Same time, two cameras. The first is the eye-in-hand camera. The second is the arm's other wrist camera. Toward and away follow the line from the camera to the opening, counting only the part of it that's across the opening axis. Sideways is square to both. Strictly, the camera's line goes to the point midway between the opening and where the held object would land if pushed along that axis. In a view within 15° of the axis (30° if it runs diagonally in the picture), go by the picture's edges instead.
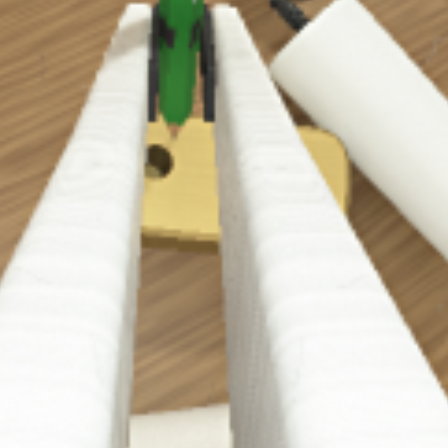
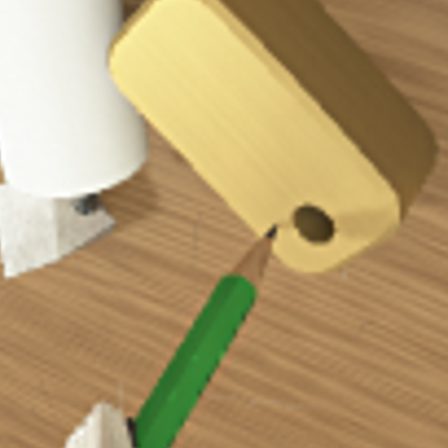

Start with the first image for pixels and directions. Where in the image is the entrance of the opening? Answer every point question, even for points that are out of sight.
[155, 161]
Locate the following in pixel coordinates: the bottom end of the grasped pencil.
[174, 137]
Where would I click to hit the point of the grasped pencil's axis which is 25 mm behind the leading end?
[176, 95]
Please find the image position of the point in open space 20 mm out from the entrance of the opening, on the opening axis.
[166, 140]
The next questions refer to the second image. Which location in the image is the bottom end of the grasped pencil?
[276, 225]
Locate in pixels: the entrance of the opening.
[312, 225]
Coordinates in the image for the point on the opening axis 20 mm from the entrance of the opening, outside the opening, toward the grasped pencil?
[264, 291]
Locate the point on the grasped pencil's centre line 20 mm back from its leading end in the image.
[230, 303]
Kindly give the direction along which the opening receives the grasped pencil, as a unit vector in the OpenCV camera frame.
[0.54, -0.63, 0.56]
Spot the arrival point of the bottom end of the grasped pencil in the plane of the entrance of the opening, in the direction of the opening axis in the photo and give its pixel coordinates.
[276, 225]
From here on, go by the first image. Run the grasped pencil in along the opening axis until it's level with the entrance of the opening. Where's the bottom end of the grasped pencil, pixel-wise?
[173, 137]
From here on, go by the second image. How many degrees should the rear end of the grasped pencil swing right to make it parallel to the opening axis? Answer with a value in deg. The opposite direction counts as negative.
-6
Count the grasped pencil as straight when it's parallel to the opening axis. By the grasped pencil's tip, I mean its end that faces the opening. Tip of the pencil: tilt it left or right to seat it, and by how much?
Right by 6°
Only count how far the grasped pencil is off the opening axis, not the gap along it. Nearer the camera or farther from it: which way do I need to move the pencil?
Nearer the camera.
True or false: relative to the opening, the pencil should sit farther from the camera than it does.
False
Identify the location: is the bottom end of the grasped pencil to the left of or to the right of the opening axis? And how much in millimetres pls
5 mm left
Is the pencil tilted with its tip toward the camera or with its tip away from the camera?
It's tilted 7° with its tip toward the camera.
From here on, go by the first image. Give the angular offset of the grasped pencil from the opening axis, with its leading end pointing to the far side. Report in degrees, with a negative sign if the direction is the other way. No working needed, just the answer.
-2
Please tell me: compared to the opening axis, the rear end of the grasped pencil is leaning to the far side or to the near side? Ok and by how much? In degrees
2° to the far side
